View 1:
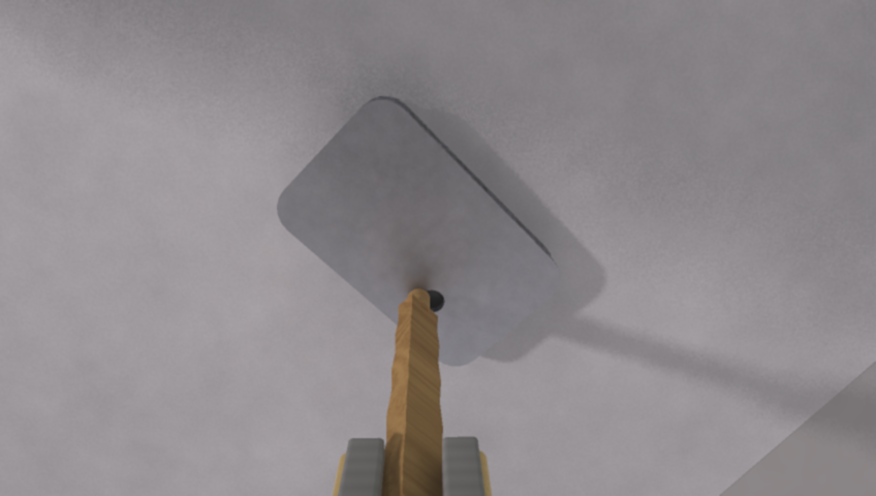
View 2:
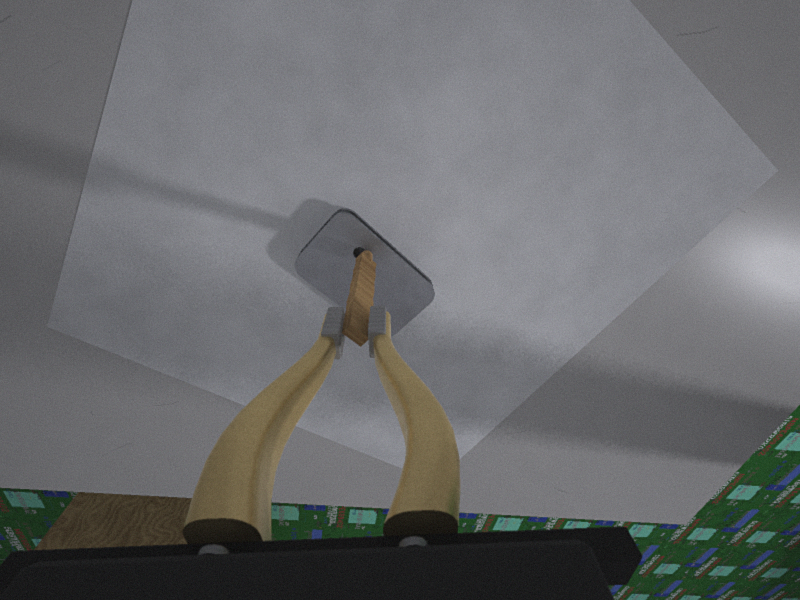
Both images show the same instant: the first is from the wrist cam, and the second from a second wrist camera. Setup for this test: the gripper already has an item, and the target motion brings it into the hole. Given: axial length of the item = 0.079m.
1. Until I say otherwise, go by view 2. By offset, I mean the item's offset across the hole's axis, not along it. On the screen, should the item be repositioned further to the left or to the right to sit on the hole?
It should be repositioned further to the left.
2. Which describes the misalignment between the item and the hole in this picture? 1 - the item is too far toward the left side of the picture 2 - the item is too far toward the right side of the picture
2
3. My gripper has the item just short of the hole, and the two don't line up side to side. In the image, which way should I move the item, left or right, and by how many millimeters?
Left, 4.2 mm
